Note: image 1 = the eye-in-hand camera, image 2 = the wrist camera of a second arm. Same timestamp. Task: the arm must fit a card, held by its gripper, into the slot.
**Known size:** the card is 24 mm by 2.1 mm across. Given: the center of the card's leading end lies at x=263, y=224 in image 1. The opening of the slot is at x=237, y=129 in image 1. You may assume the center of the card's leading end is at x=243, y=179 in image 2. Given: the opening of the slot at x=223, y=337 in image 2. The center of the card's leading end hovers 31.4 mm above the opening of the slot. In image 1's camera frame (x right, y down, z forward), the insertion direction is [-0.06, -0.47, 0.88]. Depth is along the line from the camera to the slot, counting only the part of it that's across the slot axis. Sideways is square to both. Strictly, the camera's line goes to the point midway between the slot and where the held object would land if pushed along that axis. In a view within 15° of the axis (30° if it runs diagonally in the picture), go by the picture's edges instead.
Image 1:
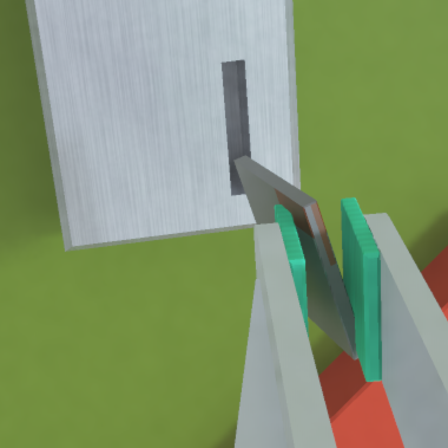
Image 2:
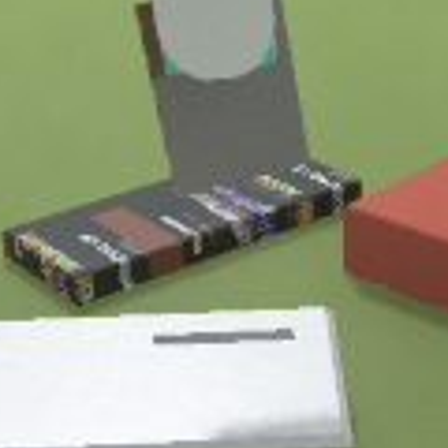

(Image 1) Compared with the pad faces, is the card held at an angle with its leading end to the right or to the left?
Left
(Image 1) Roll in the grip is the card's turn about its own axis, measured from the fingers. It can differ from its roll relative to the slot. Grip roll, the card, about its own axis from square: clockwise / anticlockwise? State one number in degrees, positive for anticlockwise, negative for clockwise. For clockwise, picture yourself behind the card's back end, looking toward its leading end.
15
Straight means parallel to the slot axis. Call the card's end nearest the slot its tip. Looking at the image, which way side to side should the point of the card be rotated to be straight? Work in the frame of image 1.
Right
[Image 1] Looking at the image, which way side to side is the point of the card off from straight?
Left
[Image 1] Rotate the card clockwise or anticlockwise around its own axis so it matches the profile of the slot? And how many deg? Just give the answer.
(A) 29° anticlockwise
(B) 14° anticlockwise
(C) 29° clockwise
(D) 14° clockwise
D
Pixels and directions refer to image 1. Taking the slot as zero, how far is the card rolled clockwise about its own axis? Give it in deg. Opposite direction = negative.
-14
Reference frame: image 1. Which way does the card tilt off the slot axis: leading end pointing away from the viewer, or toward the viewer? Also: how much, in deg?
Away, 6°
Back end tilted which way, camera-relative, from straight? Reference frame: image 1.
Toward the camera.
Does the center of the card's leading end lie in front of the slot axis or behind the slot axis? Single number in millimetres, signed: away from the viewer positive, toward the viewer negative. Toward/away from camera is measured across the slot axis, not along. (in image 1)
5
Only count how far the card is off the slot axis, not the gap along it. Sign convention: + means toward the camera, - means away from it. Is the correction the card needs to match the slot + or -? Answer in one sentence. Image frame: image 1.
The correction is +.
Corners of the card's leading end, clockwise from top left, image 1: x=233, y=160, x=245, y=154, x=291, y=285, x=280, y=290
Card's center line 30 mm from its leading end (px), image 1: x=331, y=278
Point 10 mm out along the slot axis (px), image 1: x=245, y=148
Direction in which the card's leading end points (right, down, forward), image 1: [-0.21, -0.31, 0.93]
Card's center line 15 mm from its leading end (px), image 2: x=226, y=93
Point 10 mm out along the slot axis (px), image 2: x=220, y=289
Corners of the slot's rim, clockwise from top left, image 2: x=153, y=334, x=293, y=328, x=294, y=340, x=151, y=346
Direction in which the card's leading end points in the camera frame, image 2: [0.18, 0.91, 0.37]
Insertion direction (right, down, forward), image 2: [0.02, 0.86, 0.52]
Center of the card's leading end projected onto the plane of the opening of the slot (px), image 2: x=250, y=337
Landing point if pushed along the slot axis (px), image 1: x=236, y=155
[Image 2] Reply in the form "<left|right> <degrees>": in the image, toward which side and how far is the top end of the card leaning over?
left 8
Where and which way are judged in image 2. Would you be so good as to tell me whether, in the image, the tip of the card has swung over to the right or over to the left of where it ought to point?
It has swung 8° over to the right.
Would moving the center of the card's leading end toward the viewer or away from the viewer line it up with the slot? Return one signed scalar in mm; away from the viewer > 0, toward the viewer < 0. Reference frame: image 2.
1
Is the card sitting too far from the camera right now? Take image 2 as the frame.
No
